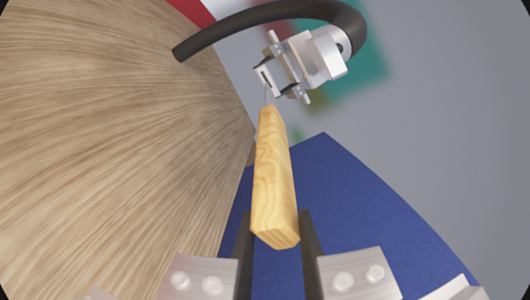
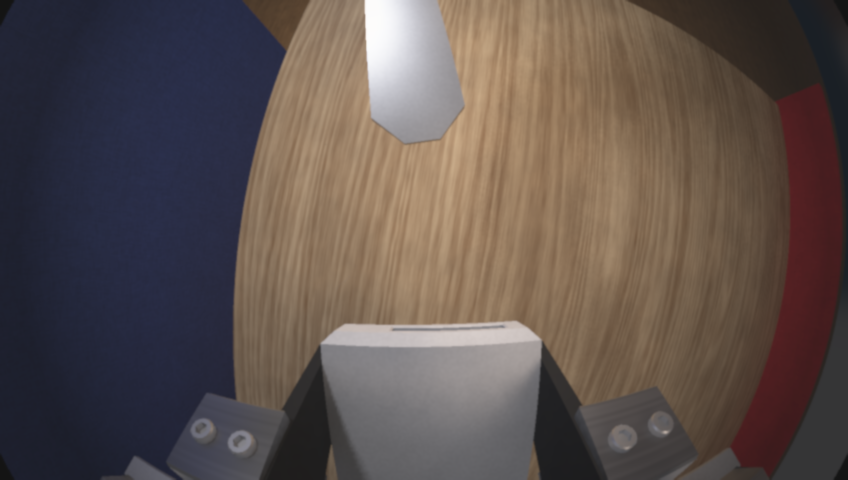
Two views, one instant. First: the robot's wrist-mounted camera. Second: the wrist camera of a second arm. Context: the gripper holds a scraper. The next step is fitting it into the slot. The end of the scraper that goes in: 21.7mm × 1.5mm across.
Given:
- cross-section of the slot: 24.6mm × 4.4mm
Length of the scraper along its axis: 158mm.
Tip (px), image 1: x=270, y=88
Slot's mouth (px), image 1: x=266, y=79
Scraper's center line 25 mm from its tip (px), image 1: x=270, y=96
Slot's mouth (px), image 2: x=448, y=328
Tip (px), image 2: x=422, y=141
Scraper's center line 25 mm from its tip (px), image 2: x=410, y=59
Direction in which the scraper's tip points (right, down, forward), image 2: [0.13, 0.98, -0.14]
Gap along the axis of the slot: 4.05 cm
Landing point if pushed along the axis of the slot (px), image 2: x=425, y=331
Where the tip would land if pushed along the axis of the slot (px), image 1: x=270, y=81
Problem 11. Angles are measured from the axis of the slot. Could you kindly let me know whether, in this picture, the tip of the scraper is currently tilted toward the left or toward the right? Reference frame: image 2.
The tip is tilted toward the right.
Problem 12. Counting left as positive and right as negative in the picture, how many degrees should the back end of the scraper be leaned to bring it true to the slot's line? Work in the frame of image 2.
-7°
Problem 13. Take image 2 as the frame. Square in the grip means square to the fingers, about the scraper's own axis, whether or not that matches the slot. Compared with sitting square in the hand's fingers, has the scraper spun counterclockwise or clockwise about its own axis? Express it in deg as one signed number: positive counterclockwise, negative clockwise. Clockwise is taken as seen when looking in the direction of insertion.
24
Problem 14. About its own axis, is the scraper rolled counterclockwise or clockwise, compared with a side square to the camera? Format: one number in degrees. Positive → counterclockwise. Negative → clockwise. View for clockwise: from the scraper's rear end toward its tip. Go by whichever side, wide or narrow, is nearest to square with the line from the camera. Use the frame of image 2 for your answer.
1
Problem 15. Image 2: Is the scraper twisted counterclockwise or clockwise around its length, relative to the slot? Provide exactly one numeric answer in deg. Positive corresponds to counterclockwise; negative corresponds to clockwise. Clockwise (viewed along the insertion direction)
-2
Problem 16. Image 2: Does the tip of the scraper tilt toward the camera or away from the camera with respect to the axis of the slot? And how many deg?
Toward, 2 deg
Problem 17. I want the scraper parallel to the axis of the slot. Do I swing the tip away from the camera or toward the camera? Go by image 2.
Away
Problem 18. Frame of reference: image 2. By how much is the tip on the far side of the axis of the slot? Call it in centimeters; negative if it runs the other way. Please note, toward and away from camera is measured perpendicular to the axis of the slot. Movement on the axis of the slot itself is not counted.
-0.33
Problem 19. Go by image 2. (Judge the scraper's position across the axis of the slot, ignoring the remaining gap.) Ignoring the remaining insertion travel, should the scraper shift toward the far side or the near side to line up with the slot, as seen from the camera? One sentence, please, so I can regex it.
It should shift toward the far side.
